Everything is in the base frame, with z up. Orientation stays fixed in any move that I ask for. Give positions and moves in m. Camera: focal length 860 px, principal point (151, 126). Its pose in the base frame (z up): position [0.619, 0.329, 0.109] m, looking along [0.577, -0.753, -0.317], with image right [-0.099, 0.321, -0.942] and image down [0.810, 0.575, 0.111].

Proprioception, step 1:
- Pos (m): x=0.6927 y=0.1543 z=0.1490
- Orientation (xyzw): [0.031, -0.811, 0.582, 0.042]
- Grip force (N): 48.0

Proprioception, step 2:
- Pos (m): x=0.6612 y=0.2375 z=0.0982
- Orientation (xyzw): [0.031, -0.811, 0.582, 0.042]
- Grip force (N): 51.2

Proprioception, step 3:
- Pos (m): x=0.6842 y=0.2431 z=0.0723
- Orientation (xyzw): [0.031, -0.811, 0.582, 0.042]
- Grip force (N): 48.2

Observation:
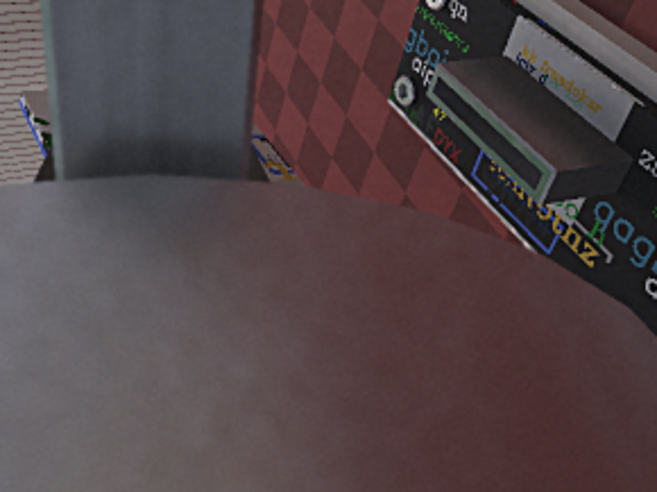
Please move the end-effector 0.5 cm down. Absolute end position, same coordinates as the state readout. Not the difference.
x=0.6842 y=0.2431 z=0.0673
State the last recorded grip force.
48.2 N
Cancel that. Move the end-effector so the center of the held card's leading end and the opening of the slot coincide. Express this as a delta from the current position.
x=0.0003 y=0.0028 z=-0.0347
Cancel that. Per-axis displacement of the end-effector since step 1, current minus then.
x=-0.0085 y=0.0888 z=-0.0767
